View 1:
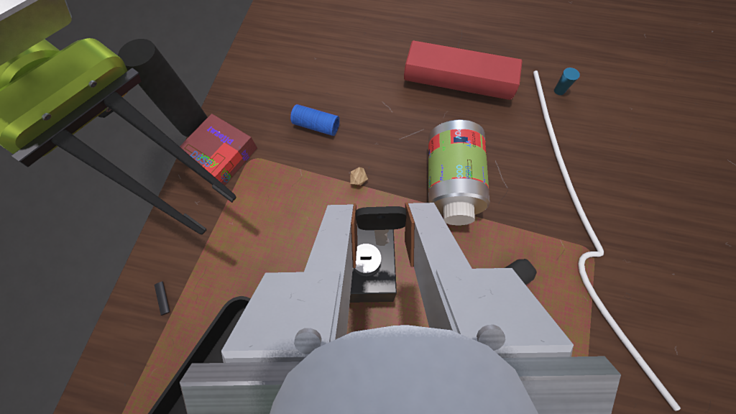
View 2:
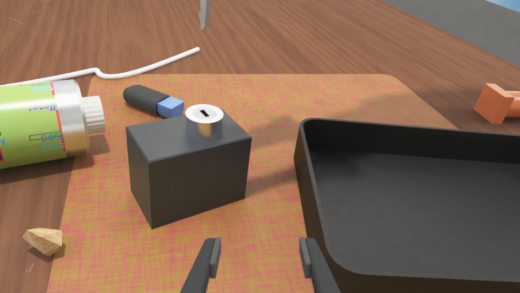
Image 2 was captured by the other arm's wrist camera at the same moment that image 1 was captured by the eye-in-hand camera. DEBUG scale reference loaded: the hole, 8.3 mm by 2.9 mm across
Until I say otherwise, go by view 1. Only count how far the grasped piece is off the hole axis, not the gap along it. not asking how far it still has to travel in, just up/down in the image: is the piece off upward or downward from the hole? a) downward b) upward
a

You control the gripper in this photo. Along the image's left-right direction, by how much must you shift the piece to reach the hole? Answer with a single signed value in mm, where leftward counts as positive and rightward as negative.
+11.0 mm

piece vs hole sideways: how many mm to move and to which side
11.0 mm, left

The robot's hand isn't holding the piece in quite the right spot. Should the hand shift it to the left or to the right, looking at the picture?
It should shift it to the left.

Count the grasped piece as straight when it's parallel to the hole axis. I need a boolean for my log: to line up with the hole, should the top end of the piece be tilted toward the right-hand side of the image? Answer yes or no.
yes
